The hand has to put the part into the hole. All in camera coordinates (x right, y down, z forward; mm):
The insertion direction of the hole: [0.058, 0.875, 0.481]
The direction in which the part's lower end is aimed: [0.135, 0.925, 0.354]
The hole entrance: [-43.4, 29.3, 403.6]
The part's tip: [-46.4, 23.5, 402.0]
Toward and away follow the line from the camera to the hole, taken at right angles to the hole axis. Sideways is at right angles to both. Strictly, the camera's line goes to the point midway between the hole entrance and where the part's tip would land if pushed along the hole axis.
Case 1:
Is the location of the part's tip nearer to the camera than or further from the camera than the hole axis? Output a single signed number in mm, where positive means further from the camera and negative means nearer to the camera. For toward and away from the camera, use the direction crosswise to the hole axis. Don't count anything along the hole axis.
+2
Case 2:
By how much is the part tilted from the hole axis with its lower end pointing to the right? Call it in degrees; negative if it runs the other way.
+3
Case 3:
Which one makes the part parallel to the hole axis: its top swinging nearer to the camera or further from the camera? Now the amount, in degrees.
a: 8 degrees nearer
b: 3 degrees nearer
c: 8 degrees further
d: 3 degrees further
a
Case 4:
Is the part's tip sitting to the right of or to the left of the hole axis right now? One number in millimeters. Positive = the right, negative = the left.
-2
